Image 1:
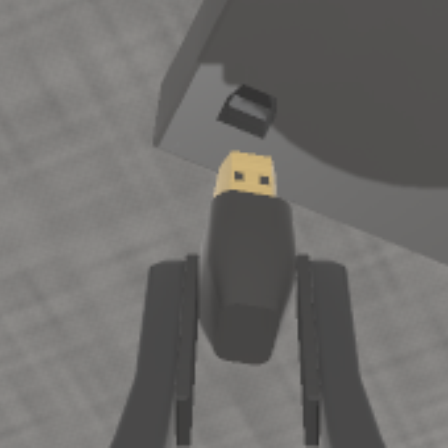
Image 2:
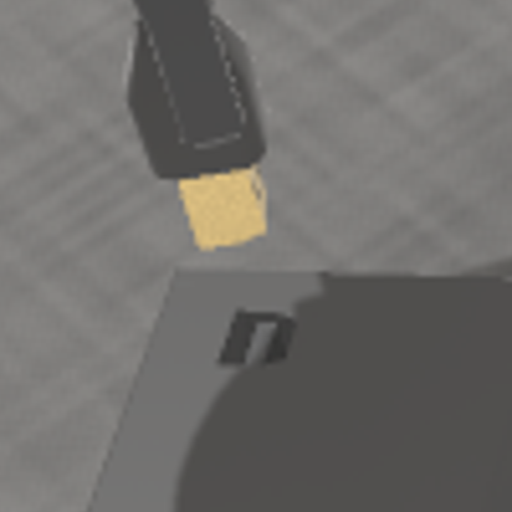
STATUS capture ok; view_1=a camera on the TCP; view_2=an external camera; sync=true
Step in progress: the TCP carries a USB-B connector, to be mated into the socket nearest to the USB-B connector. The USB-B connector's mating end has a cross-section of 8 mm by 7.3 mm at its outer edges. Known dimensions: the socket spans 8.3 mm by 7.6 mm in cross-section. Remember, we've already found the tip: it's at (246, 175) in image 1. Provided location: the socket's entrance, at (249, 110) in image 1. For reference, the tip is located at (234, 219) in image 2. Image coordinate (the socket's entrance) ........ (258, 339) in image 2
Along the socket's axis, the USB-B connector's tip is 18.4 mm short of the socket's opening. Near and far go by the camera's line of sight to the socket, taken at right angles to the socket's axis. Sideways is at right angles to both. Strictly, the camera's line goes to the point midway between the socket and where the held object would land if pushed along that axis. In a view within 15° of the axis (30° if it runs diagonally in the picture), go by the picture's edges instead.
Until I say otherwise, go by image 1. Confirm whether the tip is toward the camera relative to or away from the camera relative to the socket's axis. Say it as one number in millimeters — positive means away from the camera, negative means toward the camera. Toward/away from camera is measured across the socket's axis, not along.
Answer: -1.4
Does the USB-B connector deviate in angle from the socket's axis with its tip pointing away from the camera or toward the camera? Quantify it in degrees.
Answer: 0 degrees
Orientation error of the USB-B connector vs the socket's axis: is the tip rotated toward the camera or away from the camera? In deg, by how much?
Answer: 0 degrees
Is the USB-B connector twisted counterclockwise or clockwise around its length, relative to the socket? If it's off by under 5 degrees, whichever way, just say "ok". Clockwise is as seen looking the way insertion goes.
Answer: Counterclockwise
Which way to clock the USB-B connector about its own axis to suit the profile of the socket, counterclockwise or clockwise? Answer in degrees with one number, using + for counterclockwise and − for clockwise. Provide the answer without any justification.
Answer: -14
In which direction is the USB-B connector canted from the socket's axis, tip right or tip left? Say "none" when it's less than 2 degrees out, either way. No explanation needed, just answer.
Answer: none
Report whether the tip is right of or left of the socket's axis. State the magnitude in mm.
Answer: Left, 0.5 mm
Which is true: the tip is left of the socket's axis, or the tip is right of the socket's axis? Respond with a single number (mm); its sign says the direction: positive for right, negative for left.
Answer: -0.5
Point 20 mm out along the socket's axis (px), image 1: (250, 190)
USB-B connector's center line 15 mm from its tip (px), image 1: (246, 248)
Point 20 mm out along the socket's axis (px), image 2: (219, 216)
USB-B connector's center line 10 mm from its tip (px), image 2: (213, 156)
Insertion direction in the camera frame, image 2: [0.10, 0.74, 0.67]
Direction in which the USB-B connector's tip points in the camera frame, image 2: [0.10, 0.74, 0.67]
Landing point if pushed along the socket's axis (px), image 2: (270, 332)
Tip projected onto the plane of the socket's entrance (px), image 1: (246, 102)
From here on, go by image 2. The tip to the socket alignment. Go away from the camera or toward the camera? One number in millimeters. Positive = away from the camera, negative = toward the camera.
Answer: -0.4
